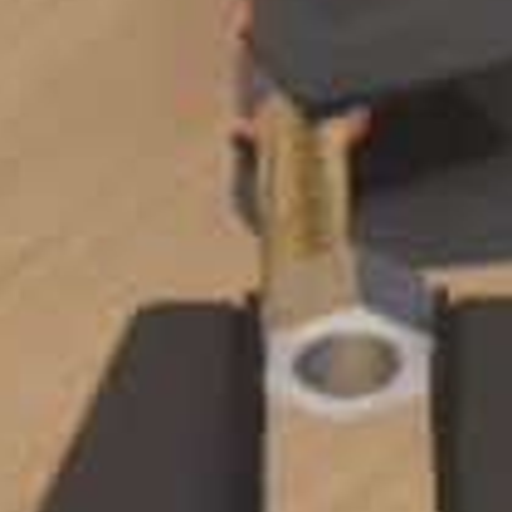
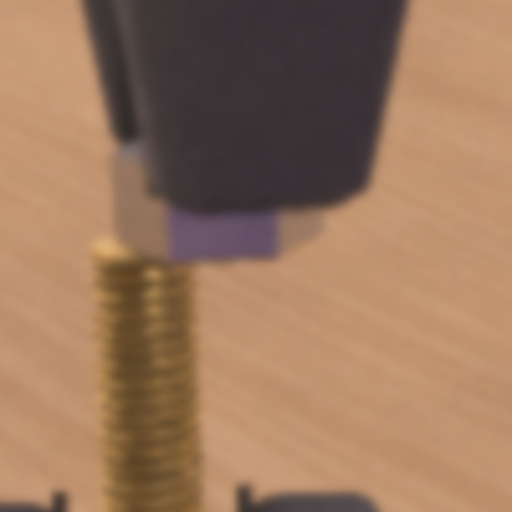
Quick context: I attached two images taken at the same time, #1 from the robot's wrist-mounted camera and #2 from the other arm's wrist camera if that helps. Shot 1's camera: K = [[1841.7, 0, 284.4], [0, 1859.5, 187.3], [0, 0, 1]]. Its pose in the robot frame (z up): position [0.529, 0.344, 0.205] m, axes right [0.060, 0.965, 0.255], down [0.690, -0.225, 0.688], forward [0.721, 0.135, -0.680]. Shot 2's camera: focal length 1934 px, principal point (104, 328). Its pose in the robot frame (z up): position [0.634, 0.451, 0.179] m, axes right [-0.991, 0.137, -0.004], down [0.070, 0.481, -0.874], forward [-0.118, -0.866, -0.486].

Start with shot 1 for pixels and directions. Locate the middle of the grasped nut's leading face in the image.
(343, 298)
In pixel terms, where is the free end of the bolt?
(301, 333)
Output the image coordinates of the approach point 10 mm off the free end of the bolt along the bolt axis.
(301, 464)
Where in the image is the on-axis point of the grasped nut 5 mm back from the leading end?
(347, 364)
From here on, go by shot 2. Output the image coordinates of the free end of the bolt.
(143, 243)
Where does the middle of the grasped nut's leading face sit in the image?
(220, 242)
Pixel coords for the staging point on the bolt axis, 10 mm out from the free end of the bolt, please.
(136, 57)
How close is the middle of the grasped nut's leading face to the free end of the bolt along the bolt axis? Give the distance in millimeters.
0.4 mm
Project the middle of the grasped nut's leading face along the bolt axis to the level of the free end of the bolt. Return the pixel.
(220, 248)
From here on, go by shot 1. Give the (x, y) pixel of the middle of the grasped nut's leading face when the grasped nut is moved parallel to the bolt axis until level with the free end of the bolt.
(343, 294)
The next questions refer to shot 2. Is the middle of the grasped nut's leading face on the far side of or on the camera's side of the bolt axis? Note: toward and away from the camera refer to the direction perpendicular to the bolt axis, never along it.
camera's side
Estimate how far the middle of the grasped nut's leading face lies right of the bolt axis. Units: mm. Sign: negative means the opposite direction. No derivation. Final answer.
+4.1
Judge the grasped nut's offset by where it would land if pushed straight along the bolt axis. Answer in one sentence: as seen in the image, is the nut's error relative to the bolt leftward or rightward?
Its error is rightward.
